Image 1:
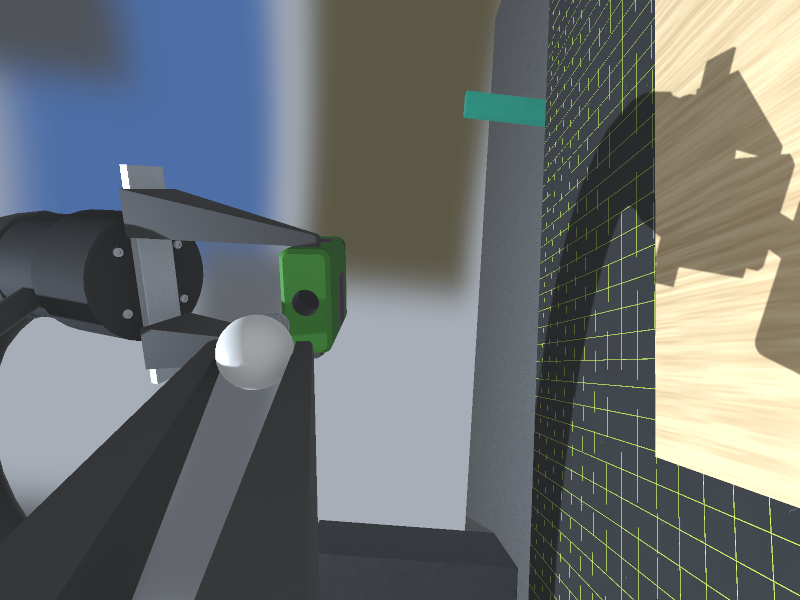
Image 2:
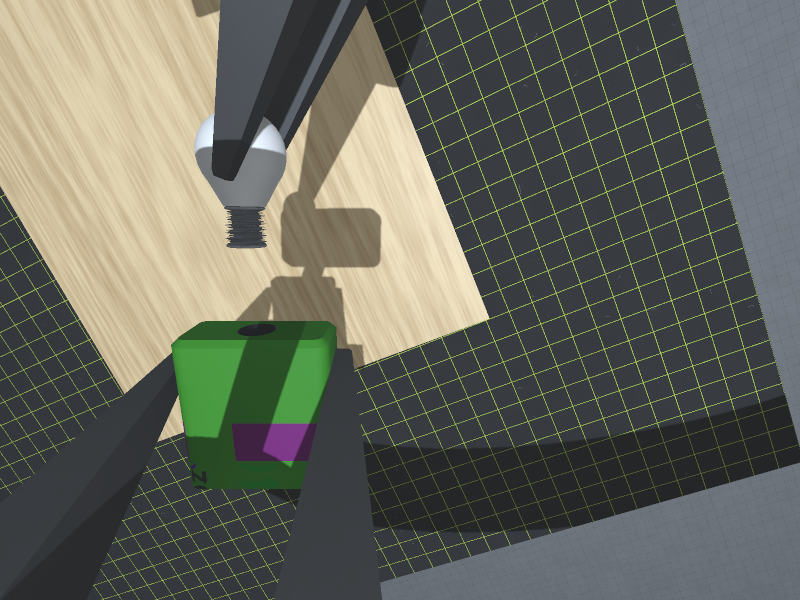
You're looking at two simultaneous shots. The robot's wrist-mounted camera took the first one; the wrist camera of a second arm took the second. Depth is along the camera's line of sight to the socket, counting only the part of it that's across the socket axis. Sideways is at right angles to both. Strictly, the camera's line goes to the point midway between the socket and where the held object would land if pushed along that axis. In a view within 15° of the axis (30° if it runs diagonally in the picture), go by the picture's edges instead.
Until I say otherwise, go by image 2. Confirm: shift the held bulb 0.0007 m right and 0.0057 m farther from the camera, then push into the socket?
Not yet. Tilt the held bulb's rear end 2° left and 3° closer to the camera, pivoting on its leading end. Then make that move, and slide it straight in.
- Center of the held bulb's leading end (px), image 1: [275, 325]
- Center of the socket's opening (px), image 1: [305, 302]
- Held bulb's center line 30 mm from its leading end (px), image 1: [253, 355]
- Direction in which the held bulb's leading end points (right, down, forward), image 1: [-0.05, -0.27, 0.96]
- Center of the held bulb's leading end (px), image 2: [247, 246]
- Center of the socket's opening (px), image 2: [257, 329]
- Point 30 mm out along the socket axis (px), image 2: [248, 239]
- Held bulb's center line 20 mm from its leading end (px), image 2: [243, 178]
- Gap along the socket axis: 0.0285 m
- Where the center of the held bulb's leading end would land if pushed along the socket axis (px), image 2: [255, 335]
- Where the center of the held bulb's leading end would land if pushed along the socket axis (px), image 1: [293, 305]
